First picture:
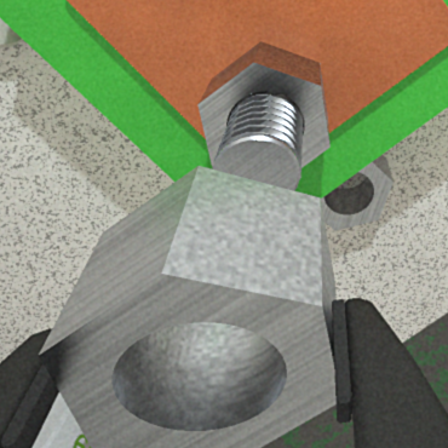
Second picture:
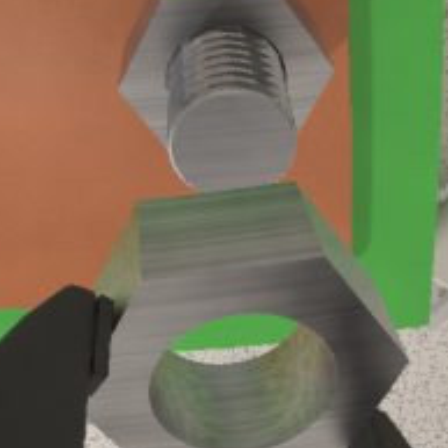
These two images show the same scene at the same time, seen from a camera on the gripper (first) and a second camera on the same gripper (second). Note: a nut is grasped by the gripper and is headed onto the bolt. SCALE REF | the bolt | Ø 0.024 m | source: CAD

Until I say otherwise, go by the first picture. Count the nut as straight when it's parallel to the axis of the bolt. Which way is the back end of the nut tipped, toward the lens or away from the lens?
Away from the lens
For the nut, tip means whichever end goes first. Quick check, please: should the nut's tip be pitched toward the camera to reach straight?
No
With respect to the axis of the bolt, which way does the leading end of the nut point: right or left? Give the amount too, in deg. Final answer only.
Left, 1°
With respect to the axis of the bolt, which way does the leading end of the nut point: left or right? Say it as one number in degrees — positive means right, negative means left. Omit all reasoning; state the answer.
-1
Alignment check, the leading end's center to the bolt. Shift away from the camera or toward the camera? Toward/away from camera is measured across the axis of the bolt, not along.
Away
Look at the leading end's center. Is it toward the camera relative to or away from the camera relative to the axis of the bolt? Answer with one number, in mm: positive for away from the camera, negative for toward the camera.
-6
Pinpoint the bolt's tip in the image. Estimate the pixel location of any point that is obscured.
(256, 176)
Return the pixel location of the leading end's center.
(226, 258)
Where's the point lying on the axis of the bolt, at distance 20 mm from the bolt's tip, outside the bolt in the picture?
(245, 231)
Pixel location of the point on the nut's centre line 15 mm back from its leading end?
(209, 341)
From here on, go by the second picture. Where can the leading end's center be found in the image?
(226, 300)
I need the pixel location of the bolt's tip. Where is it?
(233, 147)
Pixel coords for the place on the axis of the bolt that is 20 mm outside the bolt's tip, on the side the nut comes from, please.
(239, 212)
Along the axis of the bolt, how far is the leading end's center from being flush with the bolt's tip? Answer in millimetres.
34 mm
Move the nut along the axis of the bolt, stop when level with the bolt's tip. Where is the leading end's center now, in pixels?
(218, 176)
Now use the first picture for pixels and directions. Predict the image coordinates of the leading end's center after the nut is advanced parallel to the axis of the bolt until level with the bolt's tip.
(250, 154)
